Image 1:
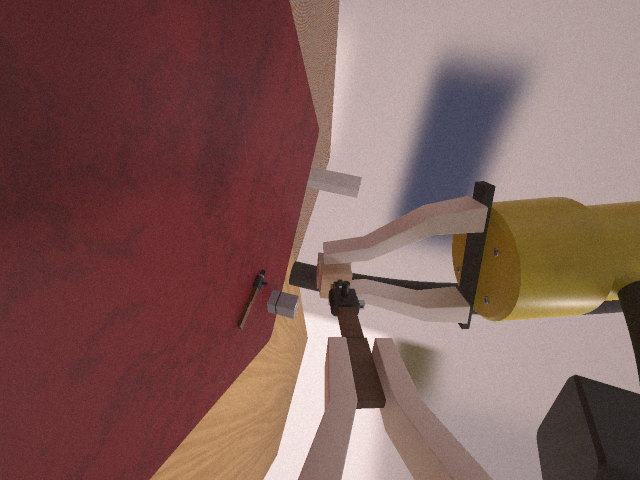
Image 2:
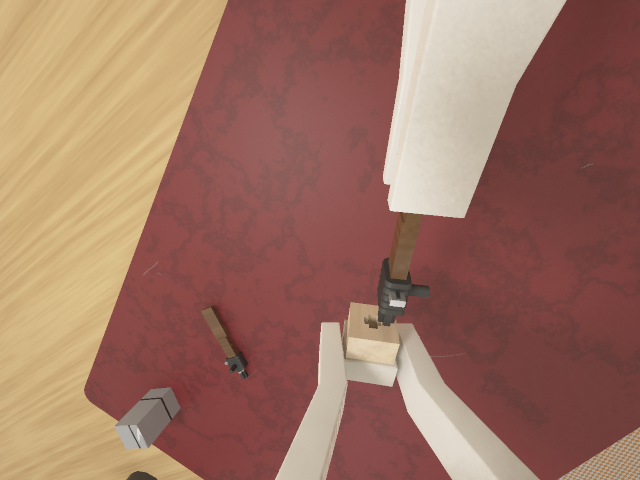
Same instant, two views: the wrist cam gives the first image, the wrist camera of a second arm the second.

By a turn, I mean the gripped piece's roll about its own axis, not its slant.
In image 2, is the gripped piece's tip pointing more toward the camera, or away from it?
away

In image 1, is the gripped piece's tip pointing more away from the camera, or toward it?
away

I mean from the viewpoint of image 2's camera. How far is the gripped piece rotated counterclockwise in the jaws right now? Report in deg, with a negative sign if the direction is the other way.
0.0
